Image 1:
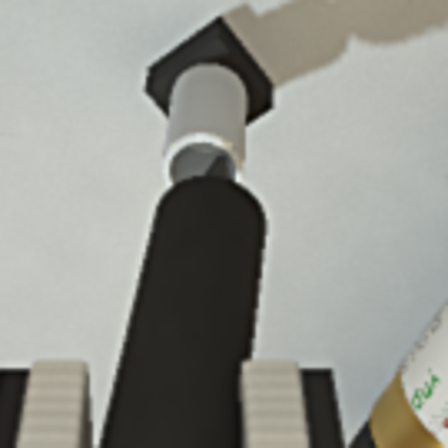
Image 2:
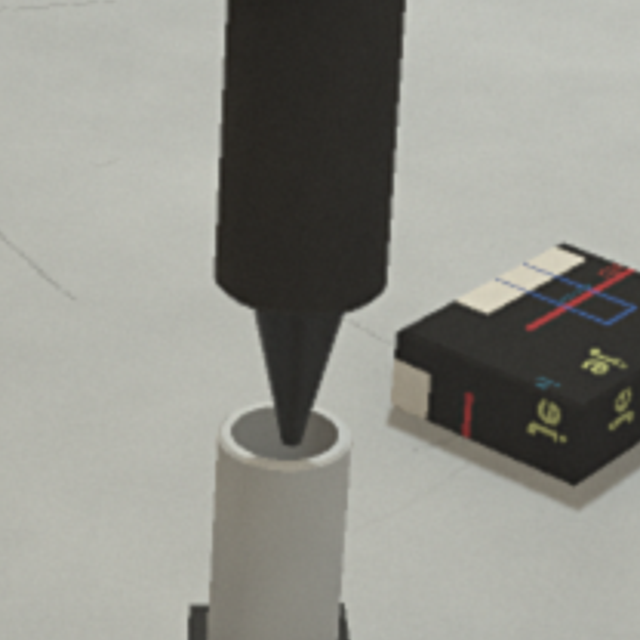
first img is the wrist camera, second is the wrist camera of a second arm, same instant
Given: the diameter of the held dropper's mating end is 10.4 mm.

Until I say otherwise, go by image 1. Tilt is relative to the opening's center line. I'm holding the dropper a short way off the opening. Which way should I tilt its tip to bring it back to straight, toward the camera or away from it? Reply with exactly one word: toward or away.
away

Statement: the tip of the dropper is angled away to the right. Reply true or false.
true

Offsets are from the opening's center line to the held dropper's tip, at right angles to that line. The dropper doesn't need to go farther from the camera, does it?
Yes, it does.

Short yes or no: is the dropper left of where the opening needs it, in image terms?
No

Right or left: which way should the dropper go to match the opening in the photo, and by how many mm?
Left, 3.0 mm
